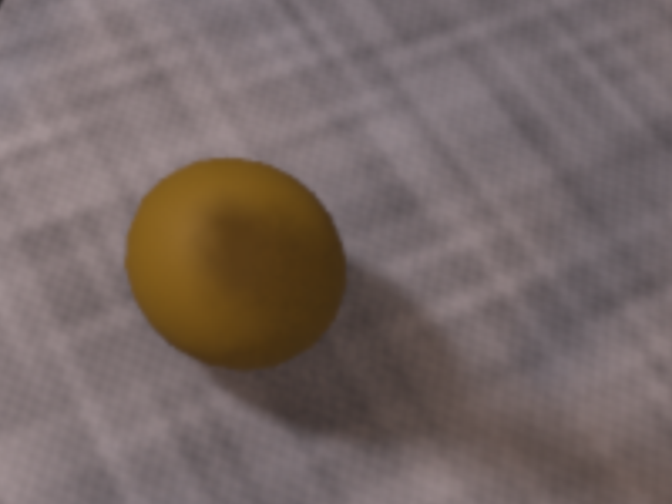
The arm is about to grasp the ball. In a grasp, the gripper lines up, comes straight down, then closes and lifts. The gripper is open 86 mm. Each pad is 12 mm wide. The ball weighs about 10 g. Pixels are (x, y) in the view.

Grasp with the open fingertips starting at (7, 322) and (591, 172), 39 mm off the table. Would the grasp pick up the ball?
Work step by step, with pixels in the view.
Way in: clear.
Between the pads: nothing. They close 7 mm short of it.
Answer: No
